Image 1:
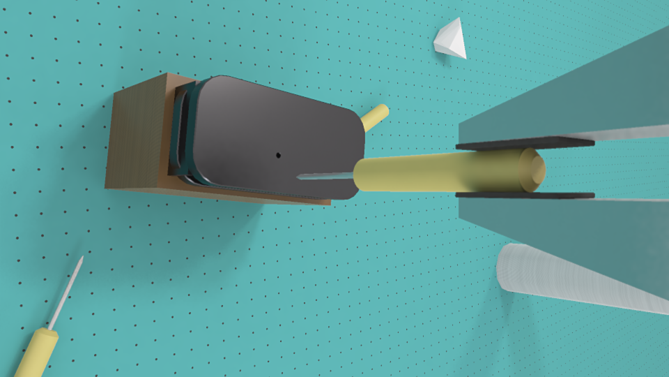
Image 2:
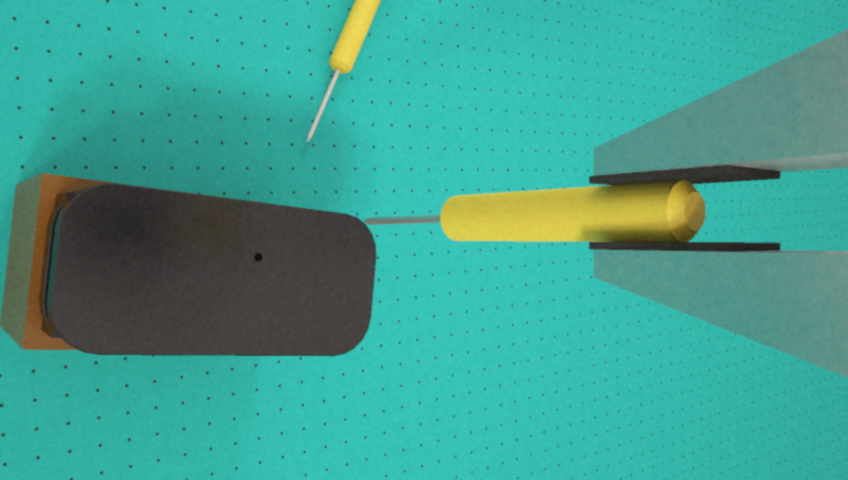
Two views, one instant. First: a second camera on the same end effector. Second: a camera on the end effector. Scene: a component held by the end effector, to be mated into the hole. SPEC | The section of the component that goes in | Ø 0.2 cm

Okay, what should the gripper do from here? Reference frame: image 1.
Tilt the component's back end 3.6 deg farther from the camera, pivoting on its tip. Move the component 0.9 cm up in the image and 1.7 cm farther from the camera. Then guide it straight in.
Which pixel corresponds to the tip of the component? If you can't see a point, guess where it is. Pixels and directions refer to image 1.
(296, 177)
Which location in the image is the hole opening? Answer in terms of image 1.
(278, 155)
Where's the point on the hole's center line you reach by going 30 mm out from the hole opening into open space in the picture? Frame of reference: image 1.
(323, 151)
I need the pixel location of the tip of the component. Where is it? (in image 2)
(363, 221)
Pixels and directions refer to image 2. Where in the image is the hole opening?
(258, 257)
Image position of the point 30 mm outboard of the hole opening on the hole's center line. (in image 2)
(303, 260)
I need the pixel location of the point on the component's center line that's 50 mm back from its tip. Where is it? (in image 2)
(492, 217)
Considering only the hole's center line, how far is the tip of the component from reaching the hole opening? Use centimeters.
3.3 cm
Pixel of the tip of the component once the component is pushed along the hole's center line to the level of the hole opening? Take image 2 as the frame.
(308, 222)
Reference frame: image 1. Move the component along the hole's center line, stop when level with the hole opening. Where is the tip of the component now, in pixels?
(247, 178)
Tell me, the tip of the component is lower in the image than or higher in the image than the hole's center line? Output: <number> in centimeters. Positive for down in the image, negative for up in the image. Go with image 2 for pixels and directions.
-1.1
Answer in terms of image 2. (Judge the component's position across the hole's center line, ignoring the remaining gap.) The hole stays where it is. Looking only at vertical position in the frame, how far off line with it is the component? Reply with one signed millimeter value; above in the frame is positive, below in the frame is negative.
+11 mm
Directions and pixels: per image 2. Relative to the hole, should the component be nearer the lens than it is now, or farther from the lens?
Nearer
